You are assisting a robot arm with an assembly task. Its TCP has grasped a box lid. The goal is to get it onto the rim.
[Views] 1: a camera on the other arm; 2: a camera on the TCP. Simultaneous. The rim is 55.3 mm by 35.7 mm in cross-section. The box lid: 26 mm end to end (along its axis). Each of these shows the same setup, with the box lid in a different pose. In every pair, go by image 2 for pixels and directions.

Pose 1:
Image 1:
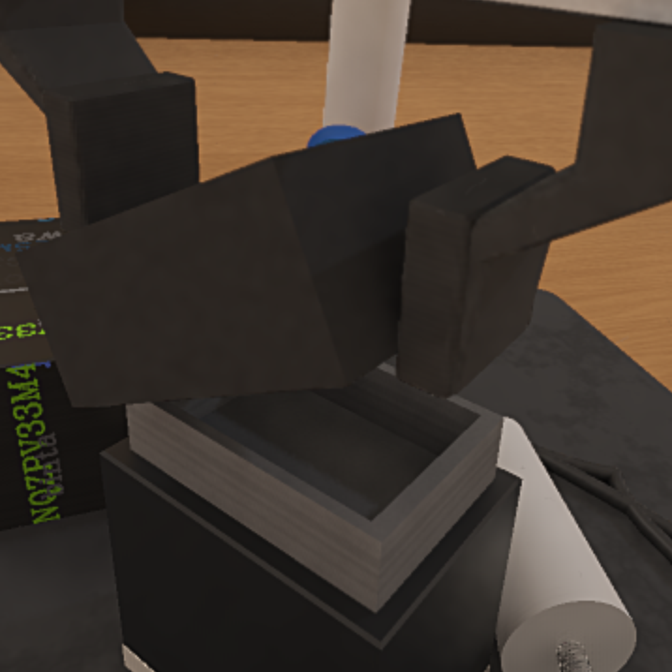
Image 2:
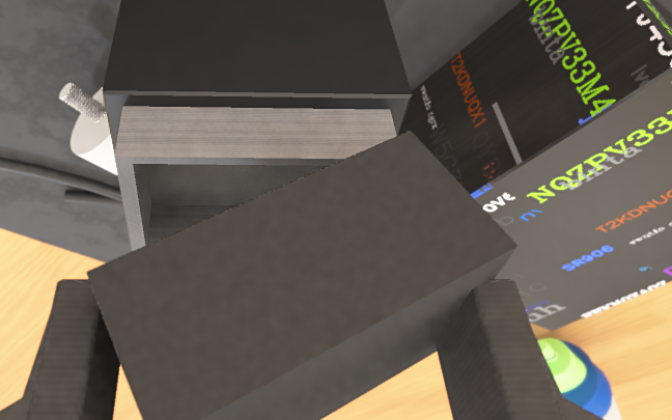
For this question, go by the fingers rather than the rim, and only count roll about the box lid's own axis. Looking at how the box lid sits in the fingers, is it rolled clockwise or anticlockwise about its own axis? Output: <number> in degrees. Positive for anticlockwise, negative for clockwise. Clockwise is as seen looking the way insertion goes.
-0.6
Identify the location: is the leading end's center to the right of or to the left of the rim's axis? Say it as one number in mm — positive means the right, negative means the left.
+0.4
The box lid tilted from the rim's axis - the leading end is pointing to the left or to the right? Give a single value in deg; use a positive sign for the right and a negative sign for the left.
-27.2
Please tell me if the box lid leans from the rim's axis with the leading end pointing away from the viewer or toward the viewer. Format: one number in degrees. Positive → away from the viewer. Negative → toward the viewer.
-3.8
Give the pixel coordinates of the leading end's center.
(258, 254)
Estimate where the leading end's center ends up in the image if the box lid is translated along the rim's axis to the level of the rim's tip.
(255, 192)
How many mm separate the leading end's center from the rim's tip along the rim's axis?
14.6 mm

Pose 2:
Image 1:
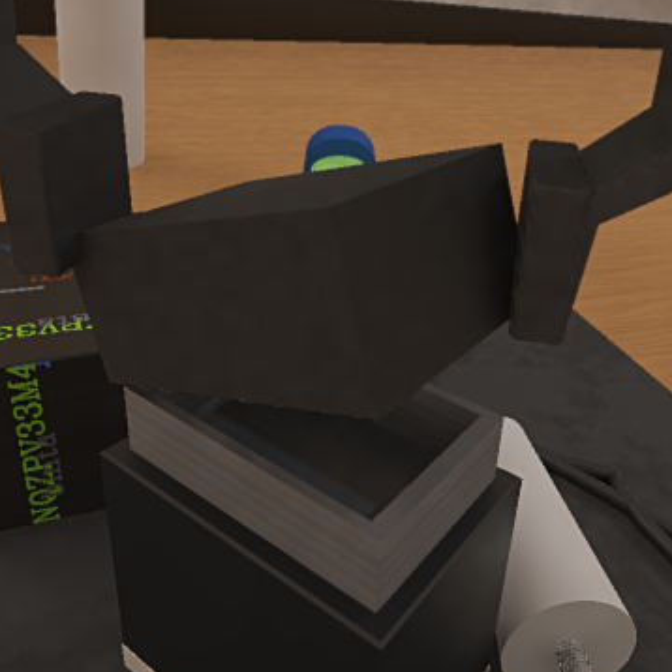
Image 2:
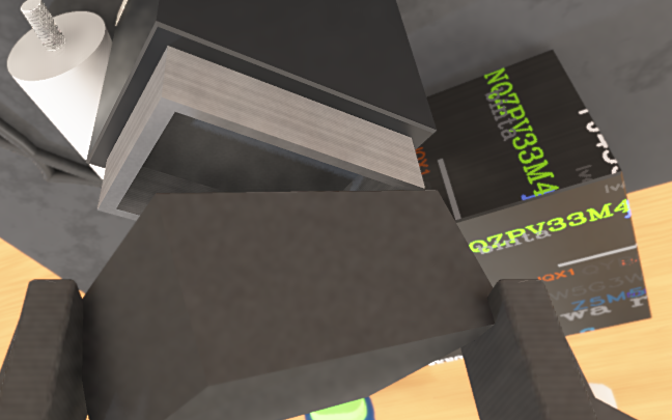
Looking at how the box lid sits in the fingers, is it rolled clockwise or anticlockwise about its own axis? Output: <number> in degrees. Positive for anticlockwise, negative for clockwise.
-29.0
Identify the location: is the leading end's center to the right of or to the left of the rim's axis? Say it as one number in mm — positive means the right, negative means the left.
+0.1
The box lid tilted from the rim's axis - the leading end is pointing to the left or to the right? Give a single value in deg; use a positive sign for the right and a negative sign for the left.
-17.3
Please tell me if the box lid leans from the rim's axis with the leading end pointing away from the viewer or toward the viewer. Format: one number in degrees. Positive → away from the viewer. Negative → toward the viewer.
-10.4
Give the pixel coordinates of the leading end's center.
(259, 248)
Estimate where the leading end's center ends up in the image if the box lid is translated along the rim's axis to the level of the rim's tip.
(258, 199)
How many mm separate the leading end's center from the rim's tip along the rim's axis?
11.5 mm

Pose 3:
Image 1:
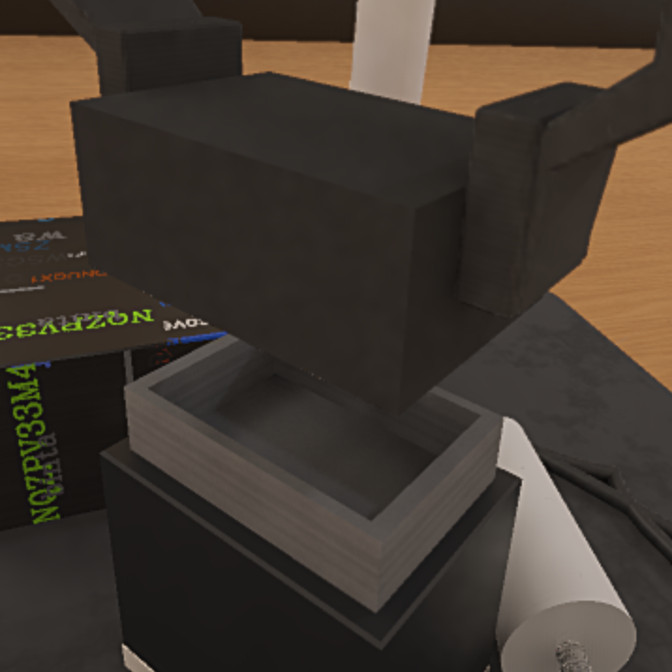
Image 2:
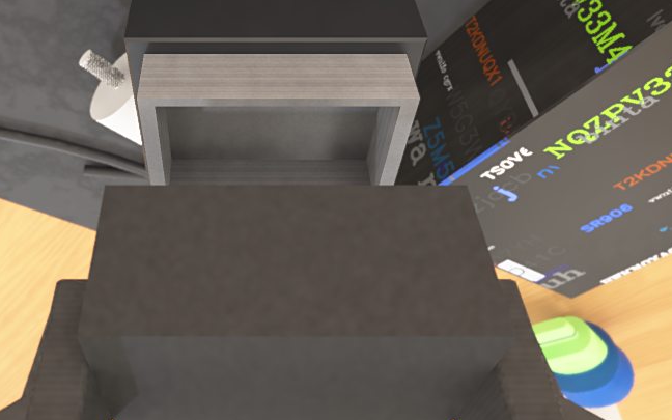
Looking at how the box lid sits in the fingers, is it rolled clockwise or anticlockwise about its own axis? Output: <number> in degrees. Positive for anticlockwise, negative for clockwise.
0.0
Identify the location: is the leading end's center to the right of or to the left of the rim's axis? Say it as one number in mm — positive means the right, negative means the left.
0.0
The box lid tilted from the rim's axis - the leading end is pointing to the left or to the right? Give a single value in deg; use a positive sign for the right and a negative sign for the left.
0.0
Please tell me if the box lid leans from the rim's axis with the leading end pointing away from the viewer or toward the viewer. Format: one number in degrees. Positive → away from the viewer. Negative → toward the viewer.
0.0
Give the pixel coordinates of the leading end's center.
(279, 249)
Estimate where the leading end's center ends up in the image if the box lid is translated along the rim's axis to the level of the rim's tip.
(274, 158)
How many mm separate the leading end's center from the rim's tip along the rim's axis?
23.0 mm

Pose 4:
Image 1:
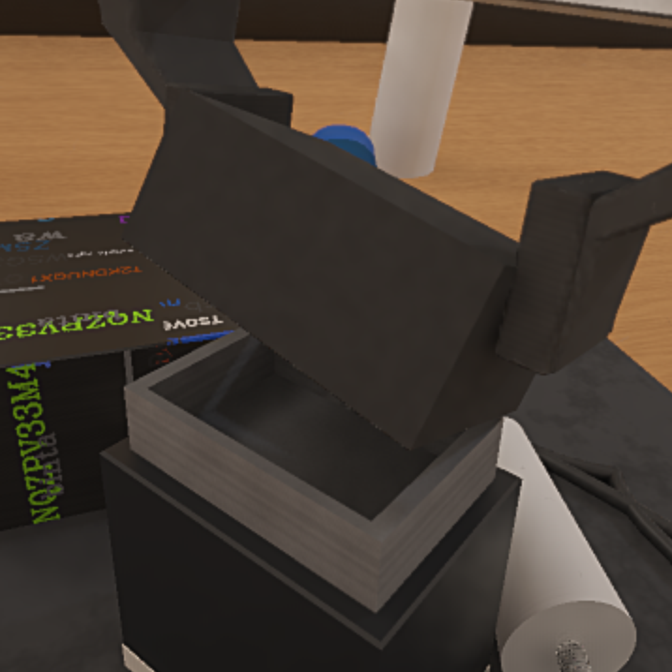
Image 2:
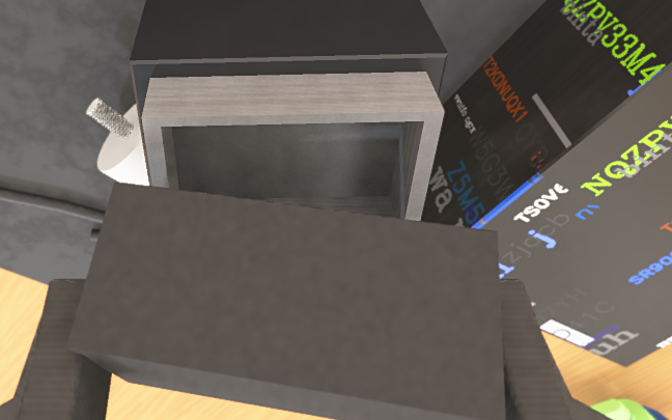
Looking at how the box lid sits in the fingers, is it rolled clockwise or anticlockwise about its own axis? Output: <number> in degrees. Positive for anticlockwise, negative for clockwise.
+3.8
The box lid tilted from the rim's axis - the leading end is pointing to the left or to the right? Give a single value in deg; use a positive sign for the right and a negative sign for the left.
+12.1
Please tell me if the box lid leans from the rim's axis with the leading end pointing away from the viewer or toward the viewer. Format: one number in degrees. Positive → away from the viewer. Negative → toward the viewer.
-22.3
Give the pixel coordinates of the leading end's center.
(295, 245)
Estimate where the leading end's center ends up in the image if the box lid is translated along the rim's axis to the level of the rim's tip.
(290, 195)
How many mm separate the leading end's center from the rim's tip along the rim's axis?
13.3 mm

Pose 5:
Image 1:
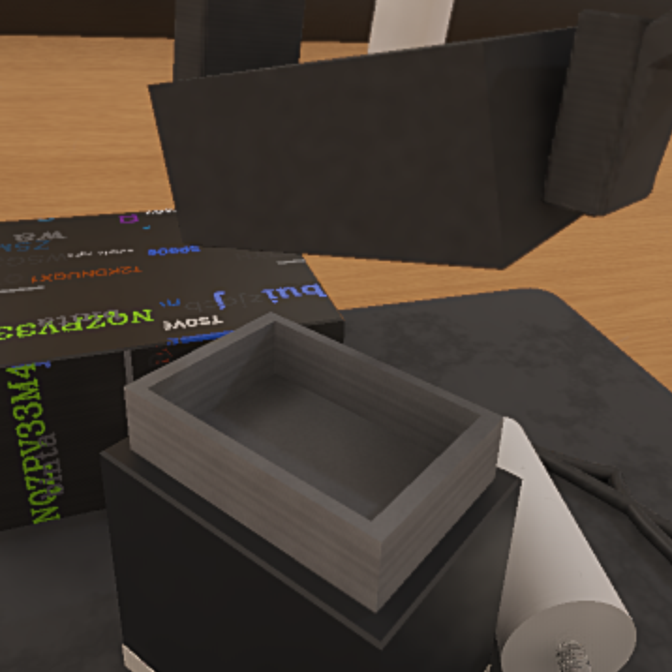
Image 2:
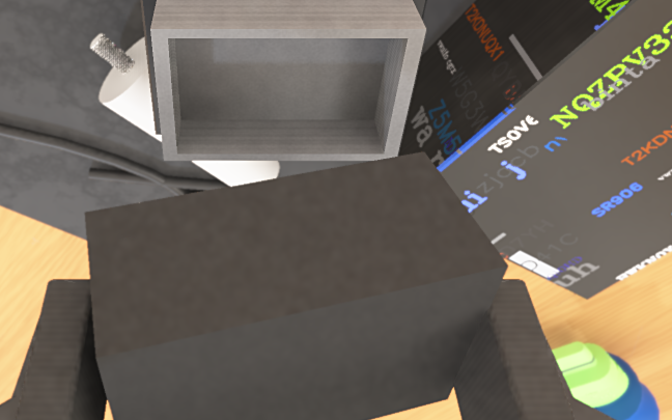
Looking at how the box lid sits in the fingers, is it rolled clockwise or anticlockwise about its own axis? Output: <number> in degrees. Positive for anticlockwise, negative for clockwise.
0.0
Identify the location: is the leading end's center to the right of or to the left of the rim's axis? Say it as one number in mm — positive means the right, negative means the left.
-7.0
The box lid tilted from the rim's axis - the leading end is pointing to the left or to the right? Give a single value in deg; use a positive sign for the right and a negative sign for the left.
-14.1
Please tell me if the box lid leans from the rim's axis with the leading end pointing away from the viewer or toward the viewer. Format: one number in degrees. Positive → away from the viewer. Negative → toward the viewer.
-1.3
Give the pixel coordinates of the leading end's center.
(260, 254)
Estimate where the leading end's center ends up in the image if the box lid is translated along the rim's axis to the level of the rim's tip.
(255, 145)
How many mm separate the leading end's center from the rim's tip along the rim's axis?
31.9 mm
